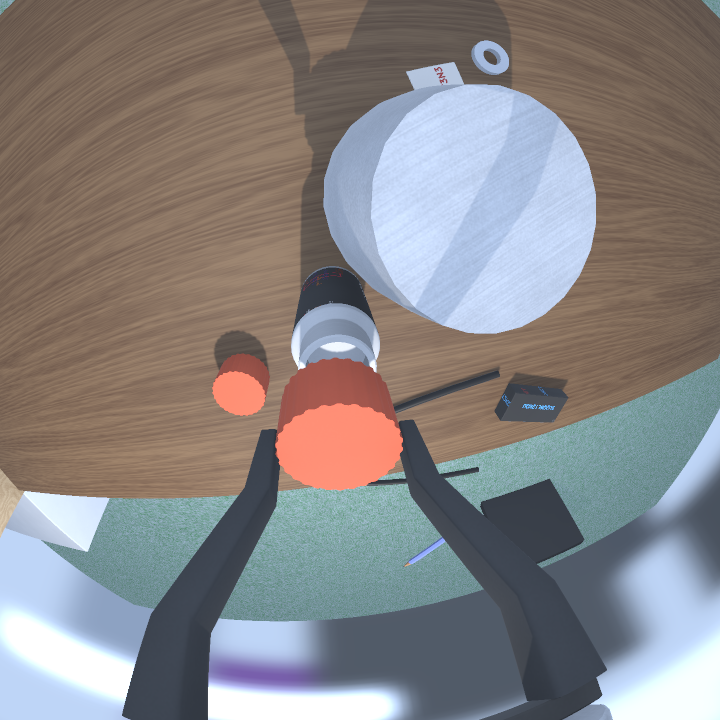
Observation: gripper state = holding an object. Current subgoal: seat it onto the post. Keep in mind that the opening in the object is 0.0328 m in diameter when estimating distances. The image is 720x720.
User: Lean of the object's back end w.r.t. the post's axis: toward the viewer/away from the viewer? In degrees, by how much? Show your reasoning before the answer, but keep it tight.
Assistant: Leading end at (336, 404)
20 mm back along its center line: (339, 444)
If it were straight, that would be at (338, 444)
The difference has a component of 0.0 px toward the viewer
At about 2.21 px/mm, that's 0.0 / 2.21 = 0.0 mm
Its back end leans asin(0.0 / 20) = 0° that way
Answer: 0°
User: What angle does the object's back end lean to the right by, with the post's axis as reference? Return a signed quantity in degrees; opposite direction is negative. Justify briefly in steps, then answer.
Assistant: Leading end at (336, 404)
20 mm back along its center line: (339, 444)
If it were straight, that would be at (338, 444)
The difference has a component of 0.0 px to the right
At about 3.23 px/mm, that's 0.0 / 3.23 = 0.0 mm
Its back end leans asin(0.0 / 20) = 0° that way
Answer: 0
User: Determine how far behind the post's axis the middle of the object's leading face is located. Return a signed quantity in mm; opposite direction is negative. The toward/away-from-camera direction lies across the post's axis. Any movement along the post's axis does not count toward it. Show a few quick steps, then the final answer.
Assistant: Leading end at (336, 404), post at (337, 370)
Gap along the axis ≈ 19.5 mm
Pushed straight on, it lands at (334, 374)
Its miss has a component of 2.9 px away from the viewer
Scale that way ≈ 2.05 px/mm
Offset = 2.9 / 2.05 = 1.4 mm
Answer: 1.4
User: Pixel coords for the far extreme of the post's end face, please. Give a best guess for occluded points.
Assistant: (339, 400)
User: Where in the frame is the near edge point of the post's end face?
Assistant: (335, 337)
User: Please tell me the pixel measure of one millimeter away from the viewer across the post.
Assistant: 2.1
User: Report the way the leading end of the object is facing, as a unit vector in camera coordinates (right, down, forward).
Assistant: [-0.10, -0.51, 0.85]
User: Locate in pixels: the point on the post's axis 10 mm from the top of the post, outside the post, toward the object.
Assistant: (338, 385)
